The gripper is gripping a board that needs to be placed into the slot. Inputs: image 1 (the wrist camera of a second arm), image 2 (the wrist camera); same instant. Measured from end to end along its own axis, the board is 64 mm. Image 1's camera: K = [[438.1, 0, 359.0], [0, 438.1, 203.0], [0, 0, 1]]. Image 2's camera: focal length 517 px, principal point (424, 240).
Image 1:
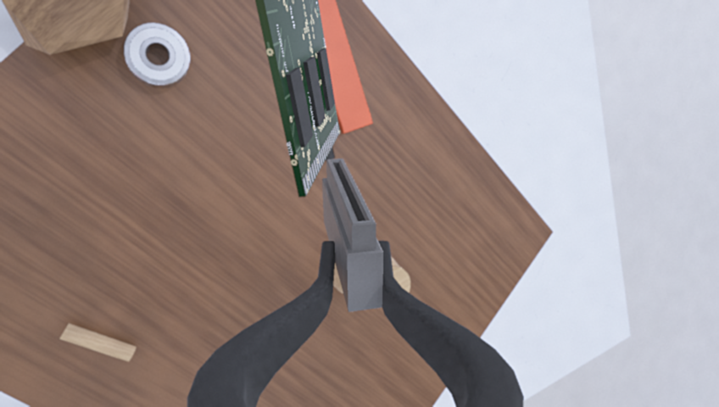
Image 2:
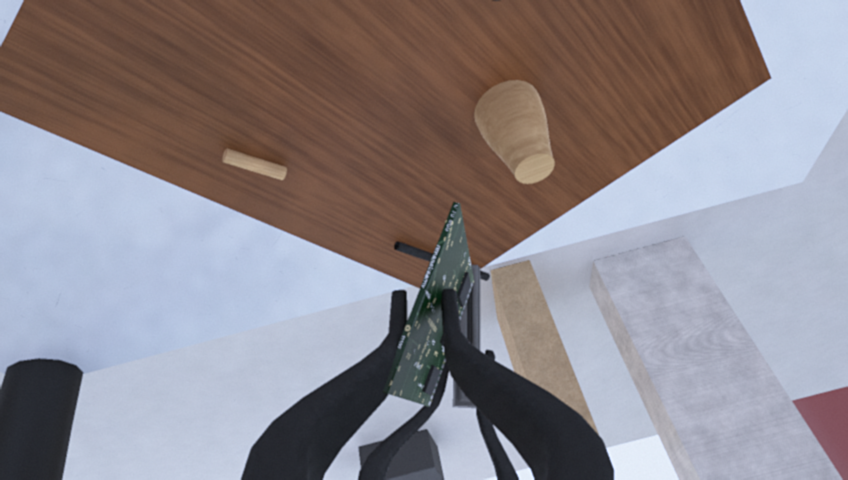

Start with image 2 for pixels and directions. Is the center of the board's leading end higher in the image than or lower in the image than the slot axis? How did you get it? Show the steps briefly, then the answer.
Leading end at (450, 340), slot at (469, 329)
Gap along the axis ≈ 9.9 mm
Pushed straight in, it lands at (449, 345)
Its miss has a component of 16.1 px toward the bottom of the picture
Scale that way ≈ 2.92 px/mm
Offset = 16.1 / 2.92 = 5.5 mm
Answer: lower
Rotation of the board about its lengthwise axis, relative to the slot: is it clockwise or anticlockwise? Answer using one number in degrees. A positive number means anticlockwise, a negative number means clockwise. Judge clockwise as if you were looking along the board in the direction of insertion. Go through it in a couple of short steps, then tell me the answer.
Across its leading end, its midline runs from (427, 405) to (471, 280)
Matched to the slot, that would run from (448, 409) to (451, 277)
So it's rolled about 19° clockwise
Answer: -19
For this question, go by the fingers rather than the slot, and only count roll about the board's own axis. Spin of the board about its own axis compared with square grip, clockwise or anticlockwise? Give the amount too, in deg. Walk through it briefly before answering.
Across its leading end, its midline runs from (427, 405) to (471, 280)
Square in the fingers, that would run from (452, 409) to (447, 277)
So it's rolled about 22° clockwise
Answer: 22° clockwise
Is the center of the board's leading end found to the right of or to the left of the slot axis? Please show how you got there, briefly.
Leading end at (450, 340), slot at (469, 329)
Gap along the axis ≈ 9.9 mm
Pushed straight in, it lands at (449, 345)
Its miss has a component of 21.1 px to the left
Scale that way ≈ 2.9 px/mm
Offset = 21.1 / 2.9 = 7.3 mm
Answer: left
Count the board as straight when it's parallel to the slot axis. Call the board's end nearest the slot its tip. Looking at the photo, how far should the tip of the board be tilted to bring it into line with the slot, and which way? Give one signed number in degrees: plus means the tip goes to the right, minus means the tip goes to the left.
-8°
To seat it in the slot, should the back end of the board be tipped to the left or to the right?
right
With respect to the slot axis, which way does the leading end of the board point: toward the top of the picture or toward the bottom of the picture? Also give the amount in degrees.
0°
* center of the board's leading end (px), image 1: (322, 160)
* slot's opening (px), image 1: (346, 185)
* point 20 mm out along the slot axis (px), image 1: (345, 114)
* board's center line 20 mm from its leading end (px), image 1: (308, 81)
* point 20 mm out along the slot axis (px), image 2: (474, 317)
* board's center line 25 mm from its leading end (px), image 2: (442, 326)
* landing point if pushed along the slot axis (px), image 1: (324, 195)
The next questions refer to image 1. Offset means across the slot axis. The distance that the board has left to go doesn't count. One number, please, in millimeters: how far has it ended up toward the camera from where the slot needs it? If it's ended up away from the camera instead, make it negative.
+6.7 mm
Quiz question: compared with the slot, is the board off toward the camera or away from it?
Toward it
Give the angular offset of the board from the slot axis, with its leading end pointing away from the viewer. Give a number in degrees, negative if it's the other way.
1
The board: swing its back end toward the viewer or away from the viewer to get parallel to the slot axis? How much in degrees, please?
1° away
